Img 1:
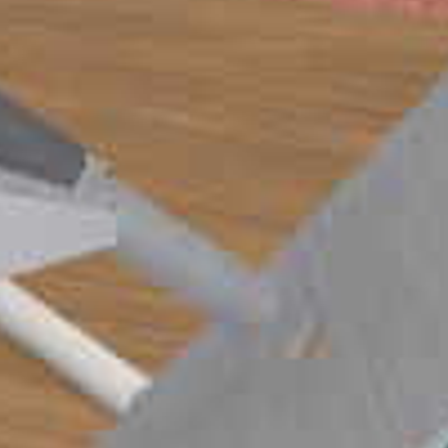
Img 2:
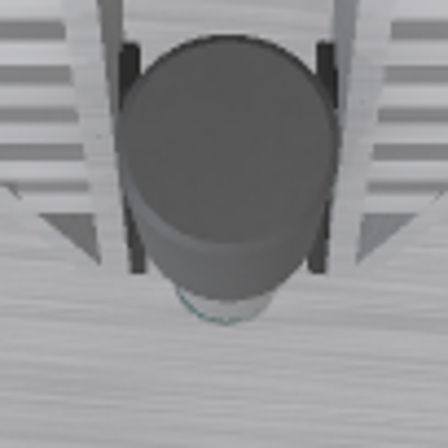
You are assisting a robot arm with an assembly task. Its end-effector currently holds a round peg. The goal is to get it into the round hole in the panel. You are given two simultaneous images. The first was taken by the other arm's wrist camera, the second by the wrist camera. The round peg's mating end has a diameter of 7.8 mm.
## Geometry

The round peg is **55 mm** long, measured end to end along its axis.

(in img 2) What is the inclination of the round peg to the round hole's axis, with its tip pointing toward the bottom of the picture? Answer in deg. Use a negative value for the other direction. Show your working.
Tip at (228, 268)
50 mm back along its center line: (228, 160)
If it were straight, that would be at (245, 241)
The difference has a component of 82.0 px toward the top of the picture
At about 19.91 px/mm, that's 82.0 / 19.91 = 4.1 mm
Its rear end leans asin(4.1 / 50) = 5° that way, so its tip points toward the bottom of the picture
=> 5
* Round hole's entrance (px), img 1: (304, 345)
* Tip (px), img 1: (262, 312)
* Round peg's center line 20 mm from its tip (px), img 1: (132, 229)
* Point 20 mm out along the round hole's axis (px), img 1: (185, 252)
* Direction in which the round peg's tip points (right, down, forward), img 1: [0.81, 0.52, 0.28]
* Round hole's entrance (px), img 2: (226, 271)
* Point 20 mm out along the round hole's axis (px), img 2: (231, 263)
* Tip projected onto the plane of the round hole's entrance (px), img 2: (226, 270)
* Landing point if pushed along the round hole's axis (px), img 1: (304, 345)
